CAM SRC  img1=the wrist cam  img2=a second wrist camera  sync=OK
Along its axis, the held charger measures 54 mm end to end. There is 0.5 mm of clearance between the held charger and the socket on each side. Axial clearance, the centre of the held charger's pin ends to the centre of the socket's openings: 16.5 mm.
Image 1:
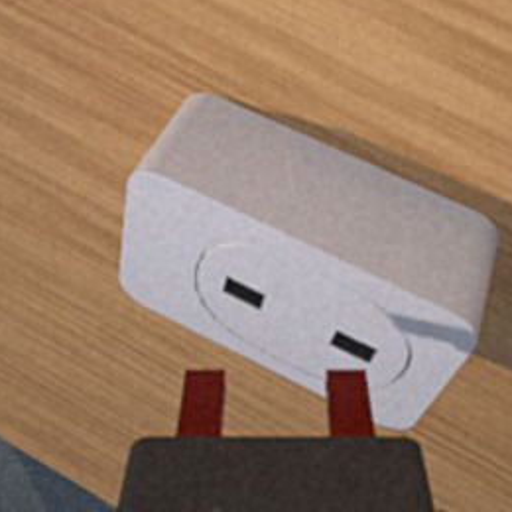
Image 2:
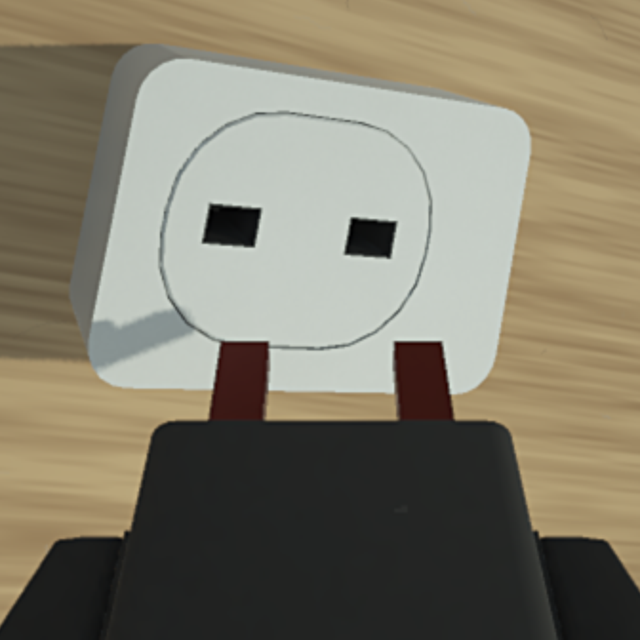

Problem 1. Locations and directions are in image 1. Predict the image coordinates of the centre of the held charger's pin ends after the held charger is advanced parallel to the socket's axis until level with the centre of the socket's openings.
(311, 291)
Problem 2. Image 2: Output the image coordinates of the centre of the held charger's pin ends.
(331, 350)
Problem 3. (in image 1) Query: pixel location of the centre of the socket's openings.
(297, 319)
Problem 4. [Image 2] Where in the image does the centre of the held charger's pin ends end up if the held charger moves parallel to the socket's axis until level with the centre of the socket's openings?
(288, 304)
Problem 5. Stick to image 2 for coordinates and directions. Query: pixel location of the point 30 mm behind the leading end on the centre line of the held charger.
(331, 576)
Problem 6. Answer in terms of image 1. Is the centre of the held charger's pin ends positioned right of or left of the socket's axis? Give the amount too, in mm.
0 mm
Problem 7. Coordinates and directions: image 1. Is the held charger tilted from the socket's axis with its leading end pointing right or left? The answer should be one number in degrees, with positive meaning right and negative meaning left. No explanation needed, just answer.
-17
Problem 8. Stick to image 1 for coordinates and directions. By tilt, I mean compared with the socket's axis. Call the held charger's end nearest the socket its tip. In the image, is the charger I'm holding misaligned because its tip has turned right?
No
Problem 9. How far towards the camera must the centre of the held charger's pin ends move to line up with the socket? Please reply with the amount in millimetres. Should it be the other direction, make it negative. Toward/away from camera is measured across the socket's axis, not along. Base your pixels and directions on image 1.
-10
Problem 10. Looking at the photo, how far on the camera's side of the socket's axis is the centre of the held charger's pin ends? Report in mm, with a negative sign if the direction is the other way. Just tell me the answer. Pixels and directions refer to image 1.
10
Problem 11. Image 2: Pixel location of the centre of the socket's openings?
(303, 232)
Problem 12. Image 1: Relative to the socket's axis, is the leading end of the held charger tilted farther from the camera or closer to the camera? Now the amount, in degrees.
farther, 24°
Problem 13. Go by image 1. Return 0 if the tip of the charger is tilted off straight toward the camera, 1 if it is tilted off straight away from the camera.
1
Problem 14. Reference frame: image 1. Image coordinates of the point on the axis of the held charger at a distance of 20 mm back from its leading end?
(275, 490)
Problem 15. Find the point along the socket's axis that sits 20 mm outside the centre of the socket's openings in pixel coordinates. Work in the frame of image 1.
(254, 422)
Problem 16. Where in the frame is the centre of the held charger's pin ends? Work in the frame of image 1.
(275, 376)
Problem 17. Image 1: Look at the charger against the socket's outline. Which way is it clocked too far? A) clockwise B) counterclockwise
B
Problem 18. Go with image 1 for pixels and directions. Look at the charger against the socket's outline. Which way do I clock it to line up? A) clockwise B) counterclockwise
A
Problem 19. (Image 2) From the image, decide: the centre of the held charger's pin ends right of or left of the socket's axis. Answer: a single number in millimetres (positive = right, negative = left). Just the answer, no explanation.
-2
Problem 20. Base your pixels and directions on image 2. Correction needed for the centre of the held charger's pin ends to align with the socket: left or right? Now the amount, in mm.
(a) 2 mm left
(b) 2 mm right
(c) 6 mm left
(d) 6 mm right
b
